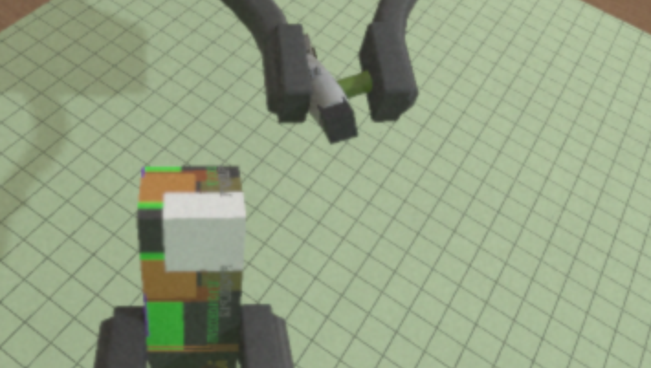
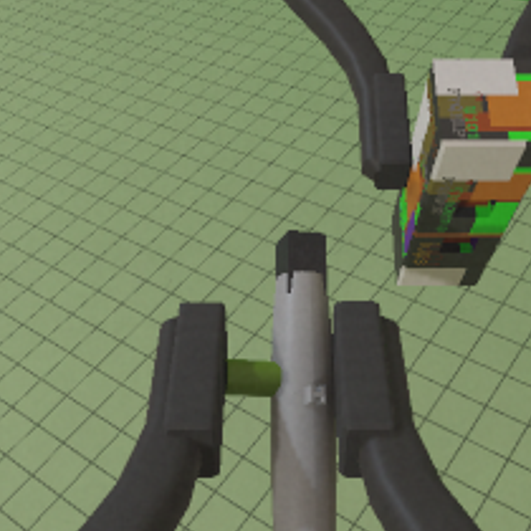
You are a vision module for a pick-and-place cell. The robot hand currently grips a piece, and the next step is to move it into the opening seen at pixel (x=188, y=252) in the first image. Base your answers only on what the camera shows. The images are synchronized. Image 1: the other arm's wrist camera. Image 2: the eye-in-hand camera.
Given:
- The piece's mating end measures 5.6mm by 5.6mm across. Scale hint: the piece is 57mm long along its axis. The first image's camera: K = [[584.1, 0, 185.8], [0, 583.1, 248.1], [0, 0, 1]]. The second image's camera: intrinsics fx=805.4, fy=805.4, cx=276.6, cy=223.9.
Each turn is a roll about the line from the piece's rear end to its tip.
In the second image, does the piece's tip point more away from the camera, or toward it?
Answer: Away
